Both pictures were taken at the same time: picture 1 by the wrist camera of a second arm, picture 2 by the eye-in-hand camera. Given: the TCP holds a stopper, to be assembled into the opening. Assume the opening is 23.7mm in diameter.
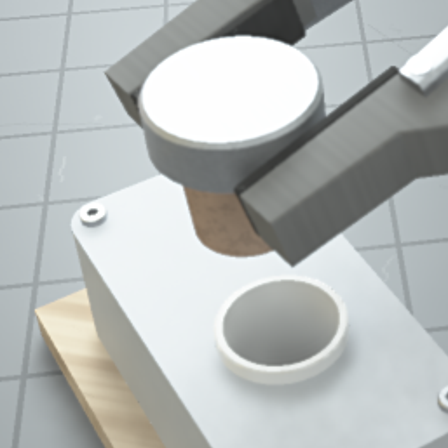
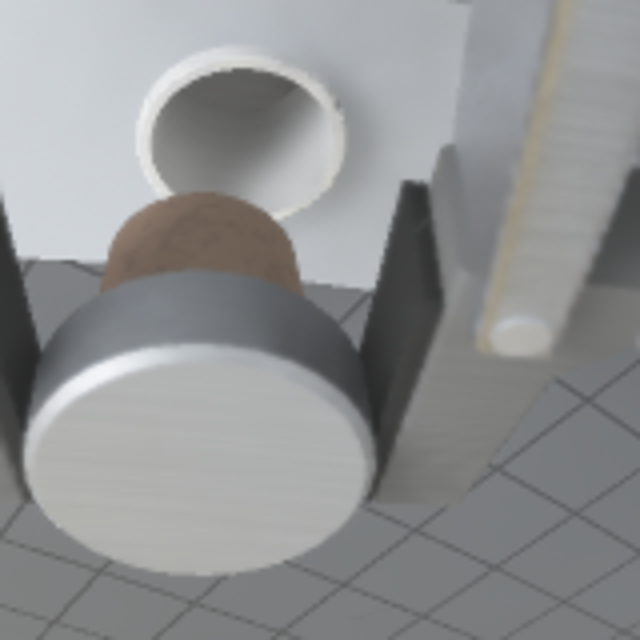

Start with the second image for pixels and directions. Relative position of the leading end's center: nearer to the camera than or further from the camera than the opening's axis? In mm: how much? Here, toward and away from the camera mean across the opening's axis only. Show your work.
The second image: leading end at (201, 268), opening at (242, 146)
The first image: leading end at (249, 219), opening at (281, 321)
Let g be the gap along the axis, d the offset away from the second image's camera, and s the offset to the right in the second image
s ≈ -5.3 mm
In the second image it looks 13.8 mm out along the axis: 0.52 g + 0.86 d + 0.03 s = 13.8
In the first image it looks 20.2 mm out along the axis: 0.69 g - 0.38 d - 0.61 s = 20.2
Solving: g = 25.2 mm, d = 1.0 mm
So: further, 1.0 mm
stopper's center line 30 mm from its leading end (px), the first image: (231, 95)
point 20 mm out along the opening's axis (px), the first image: (272, 249)
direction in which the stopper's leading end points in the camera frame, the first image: [0.02, 0.80, 0.60]
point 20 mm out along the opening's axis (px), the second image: (247, 233)
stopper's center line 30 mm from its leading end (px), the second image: (199, 465)
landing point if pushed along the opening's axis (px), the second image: (201, 154)
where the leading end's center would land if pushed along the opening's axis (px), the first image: (261, 310)
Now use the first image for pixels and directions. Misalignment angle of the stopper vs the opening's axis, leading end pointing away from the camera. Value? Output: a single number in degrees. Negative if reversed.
0
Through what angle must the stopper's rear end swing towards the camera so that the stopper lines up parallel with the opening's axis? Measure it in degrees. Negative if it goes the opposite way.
0
